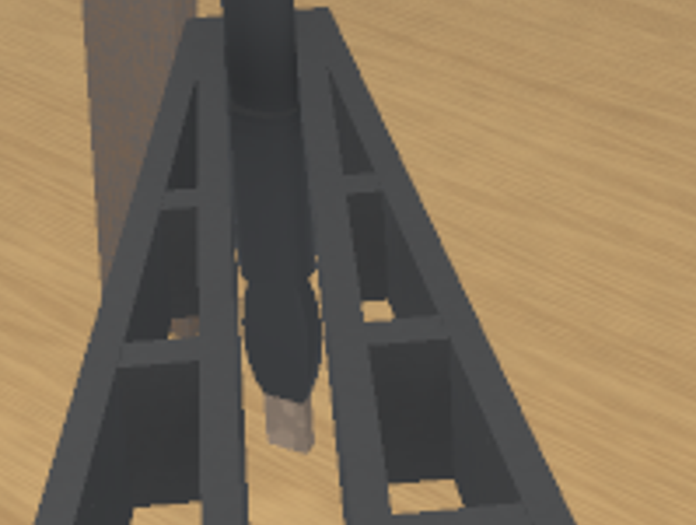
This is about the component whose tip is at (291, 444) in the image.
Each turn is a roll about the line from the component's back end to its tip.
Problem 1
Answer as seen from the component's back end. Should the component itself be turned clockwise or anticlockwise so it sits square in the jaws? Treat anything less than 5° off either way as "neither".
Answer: Anticlockwise
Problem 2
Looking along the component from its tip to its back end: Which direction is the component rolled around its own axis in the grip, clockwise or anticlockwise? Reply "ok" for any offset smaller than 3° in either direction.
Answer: Anticlockwise
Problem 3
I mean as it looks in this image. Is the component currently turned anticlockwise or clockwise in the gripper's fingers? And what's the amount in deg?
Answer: 29° clockwise
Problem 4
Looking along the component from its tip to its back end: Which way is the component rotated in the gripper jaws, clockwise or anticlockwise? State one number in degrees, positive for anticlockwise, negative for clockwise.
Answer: 29
